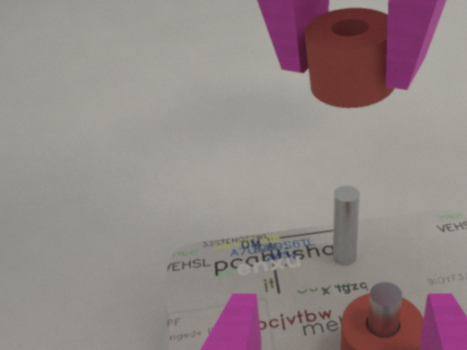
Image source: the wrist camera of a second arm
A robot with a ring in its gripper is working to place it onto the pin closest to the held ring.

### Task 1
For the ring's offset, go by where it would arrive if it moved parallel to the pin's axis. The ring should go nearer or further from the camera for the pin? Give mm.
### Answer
Further, 4.4 mm.

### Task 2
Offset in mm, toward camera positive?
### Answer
4.4 mm

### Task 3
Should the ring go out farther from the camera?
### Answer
Yes

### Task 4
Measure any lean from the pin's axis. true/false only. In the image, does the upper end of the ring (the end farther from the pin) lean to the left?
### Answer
true

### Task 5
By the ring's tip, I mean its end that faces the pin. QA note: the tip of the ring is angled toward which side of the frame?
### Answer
Right

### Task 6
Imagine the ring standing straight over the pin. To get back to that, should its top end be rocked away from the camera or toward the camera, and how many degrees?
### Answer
Away from the camera, 5 degrees.
